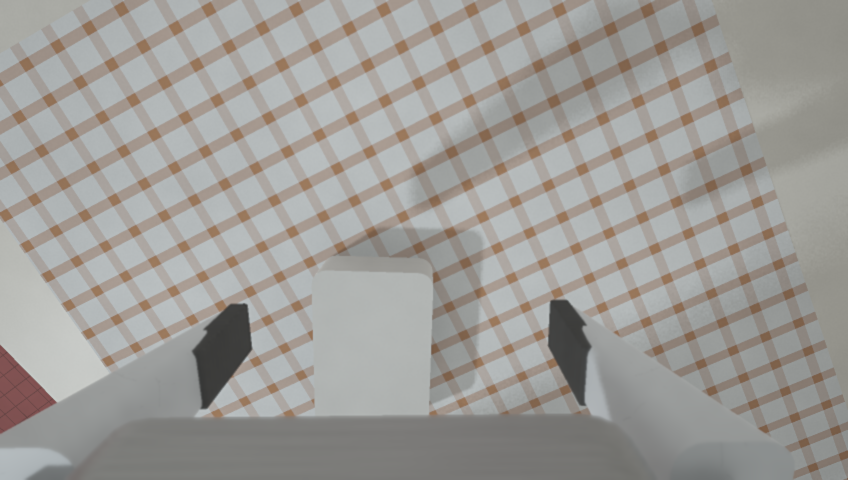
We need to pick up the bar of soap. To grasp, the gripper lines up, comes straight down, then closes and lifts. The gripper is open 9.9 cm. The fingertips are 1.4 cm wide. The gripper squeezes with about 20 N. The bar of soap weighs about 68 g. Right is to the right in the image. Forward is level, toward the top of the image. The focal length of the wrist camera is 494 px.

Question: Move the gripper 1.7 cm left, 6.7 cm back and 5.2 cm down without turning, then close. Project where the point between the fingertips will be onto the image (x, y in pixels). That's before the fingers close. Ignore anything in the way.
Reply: (371, 413)

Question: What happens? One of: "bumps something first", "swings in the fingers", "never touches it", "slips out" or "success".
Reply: success

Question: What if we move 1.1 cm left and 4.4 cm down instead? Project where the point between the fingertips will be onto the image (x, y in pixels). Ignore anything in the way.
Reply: (377, 282)

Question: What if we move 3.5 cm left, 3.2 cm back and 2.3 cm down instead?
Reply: (313, 377)

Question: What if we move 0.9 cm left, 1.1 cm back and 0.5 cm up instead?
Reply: (370, 362)

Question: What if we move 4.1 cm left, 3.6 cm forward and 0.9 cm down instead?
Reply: (277, 213)
